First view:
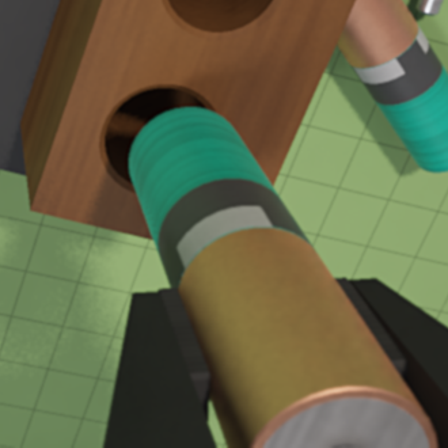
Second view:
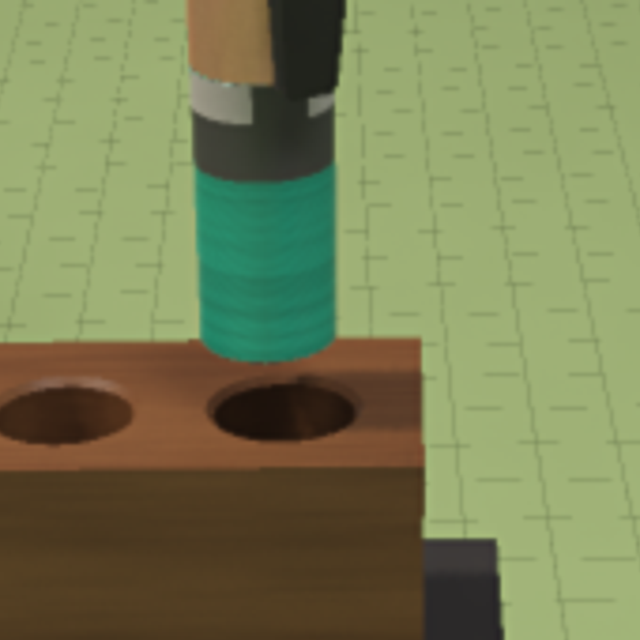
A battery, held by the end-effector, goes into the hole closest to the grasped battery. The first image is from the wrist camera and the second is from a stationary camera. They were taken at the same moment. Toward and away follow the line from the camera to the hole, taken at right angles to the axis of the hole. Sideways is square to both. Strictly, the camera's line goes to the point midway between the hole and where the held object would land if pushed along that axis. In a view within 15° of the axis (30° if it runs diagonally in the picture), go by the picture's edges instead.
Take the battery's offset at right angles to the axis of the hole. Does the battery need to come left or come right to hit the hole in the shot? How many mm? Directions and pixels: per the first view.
Left, 2.3 mm
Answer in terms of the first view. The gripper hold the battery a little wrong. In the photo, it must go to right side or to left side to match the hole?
Left side
